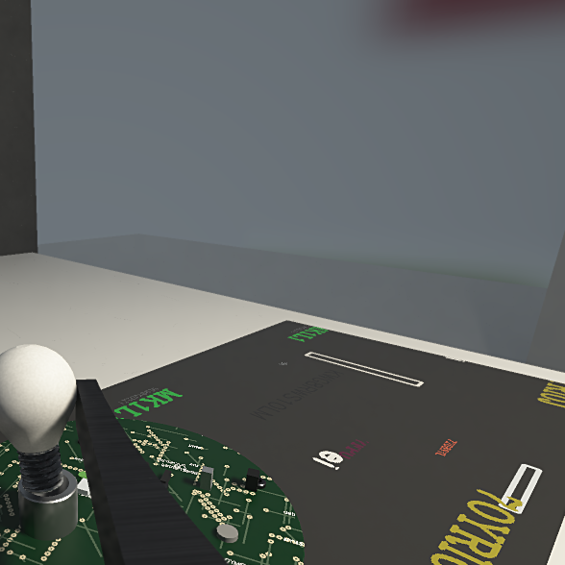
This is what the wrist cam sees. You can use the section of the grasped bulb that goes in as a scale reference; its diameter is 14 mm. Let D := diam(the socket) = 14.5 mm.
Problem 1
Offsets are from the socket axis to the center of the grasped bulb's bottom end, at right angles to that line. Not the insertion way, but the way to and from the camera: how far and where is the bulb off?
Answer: 5.3 mm too close to the camera

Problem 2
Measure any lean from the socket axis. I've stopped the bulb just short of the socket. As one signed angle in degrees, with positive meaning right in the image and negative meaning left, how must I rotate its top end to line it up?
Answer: 6°

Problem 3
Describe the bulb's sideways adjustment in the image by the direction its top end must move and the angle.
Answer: Right, 6°

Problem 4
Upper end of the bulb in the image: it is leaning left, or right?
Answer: left

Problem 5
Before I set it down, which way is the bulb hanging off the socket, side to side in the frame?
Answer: Left

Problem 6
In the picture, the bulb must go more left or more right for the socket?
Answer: More right

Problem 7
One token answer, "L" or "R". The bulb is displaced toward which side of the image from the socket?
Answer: L

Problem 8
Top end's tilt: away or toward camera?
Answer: away
